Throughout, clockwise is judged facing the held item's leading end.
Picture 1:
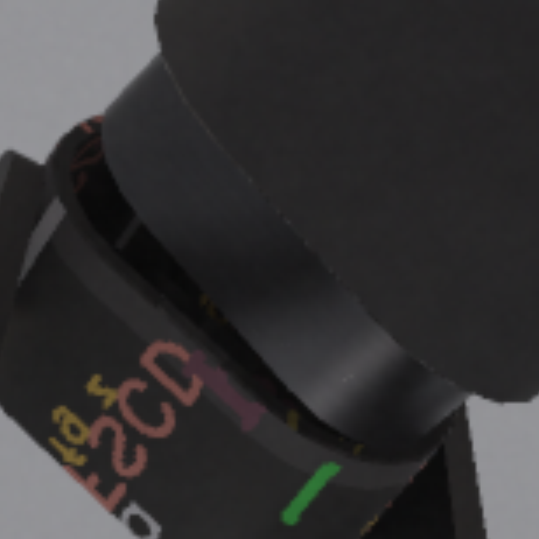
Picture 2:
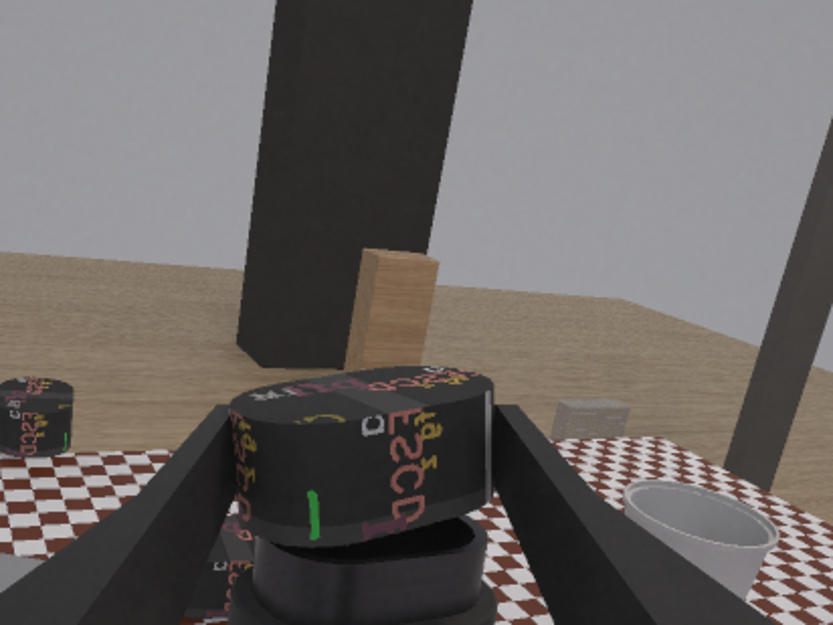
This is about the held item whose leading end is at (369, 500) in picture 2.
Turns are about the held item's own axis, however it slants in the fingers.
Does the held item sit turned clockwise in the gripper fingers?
Yes

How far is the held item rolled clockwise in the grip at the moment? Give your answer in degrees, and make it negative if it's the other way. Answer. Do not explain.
28.8
